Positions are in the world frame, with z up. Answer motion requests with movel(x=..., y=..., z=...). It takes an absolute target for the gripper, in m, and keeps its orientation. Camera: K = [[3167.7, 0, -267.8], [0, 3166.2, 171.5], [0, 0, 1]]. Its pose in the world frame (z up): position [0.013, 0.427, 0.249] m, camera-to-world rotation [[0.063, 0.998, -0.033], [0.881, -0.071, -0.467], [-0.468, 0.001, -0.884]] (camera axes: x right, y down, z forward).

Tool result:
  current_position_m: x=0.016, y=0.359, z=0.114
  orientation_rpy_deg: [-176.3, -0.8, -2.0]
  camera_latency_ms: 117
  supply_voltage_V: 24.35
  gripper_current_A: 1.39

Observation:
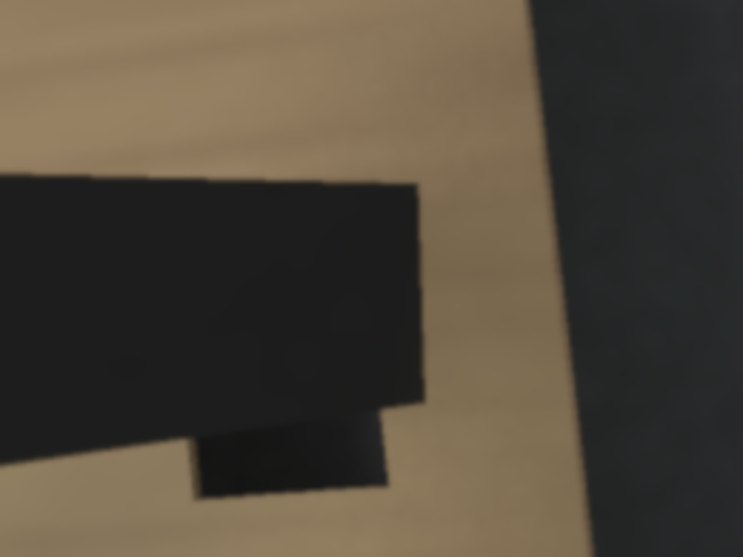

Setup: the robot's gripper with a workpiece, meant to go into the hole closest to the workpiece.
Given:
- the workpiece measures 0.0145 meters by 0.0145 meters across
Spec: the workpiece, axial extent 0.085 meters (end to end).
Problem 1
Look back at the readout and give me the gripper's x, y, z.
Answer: x=0.016, y=0.359, z=0.114

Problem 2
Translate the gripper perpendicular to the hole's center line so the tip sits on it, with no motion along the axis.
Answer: movel(x=0.023, y=0.350, z=0.114)
